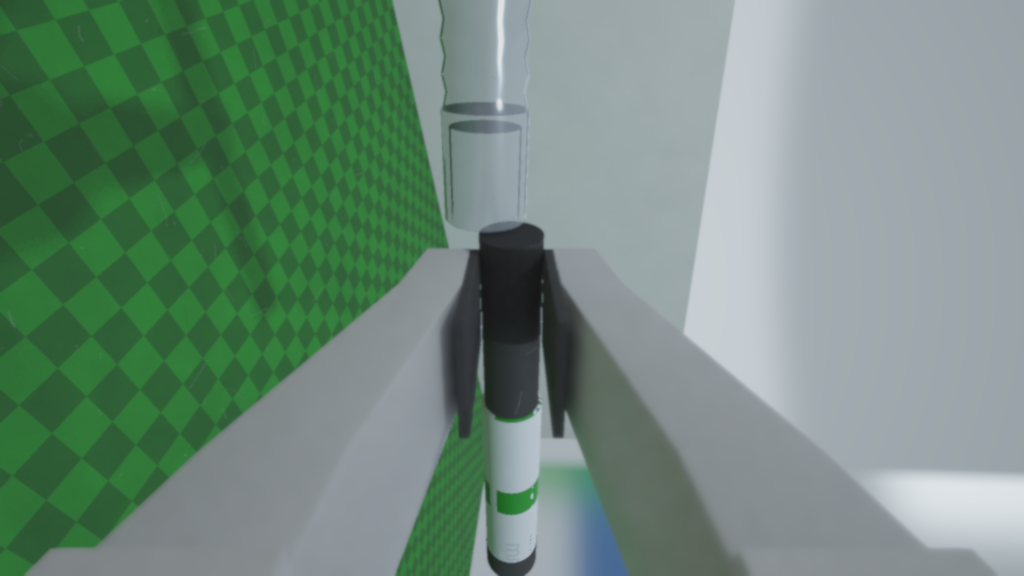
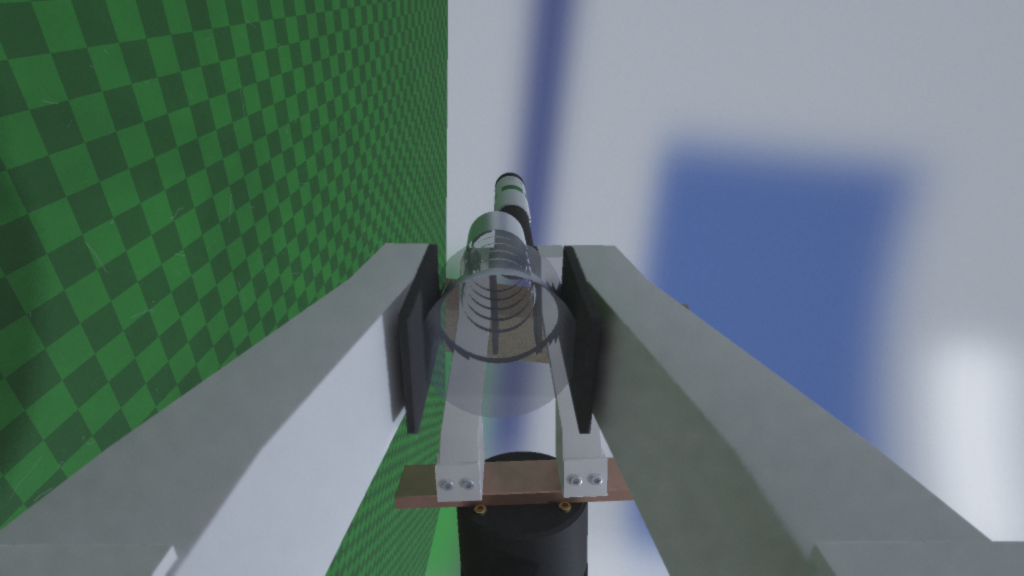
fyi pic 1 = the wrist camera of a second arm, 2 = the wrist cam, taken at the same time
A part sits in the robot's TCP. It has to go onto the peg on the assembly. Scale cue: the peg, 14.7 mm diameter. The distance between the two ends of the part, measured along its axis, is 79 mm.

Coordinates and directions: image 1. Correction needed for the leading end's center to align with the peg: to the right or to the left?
right
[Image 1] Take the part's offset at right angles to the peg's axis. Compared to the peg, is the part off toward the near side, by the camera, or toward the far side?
Toward the far side, 8 mm.
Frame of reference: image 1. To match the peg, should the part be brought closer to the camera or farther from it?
Closer
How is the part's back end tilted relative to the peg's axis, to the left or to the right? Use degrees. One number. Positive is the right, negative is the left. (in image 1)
1
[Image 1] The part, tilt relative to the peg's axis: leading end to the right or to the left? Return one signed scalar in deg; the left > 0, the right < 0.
1
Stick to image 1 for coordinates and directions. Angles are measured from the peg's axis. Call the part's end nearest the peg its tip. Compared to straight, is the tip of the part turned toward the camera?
Yes
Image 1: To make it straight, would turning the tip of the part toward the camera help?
No
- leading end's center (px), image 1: [485, 217]
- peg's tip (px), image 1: [511, 234]
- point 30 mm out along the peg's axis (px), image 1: [511, 91]
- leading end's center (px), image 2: [496, 238]
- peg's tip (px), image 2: [514, 260]
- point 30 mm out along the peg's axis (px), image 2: [517, 295]
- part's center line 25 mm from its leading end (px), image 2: [496, 261]
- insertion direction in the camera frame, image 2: [-0.02, -0.38, 0.92]
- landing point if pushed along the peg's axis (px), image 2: [496, 238]
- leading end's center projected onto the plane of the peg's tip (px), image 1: [485, 219]
